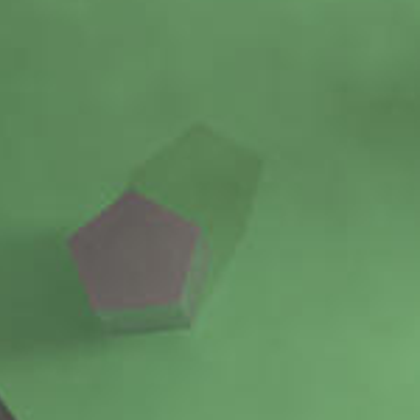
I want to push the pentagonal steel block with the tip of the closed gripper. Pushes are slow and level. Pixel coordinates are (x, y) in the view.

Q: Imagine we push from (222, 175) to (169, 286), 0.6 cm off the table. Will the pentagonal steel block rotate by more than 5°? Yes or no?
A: Yes
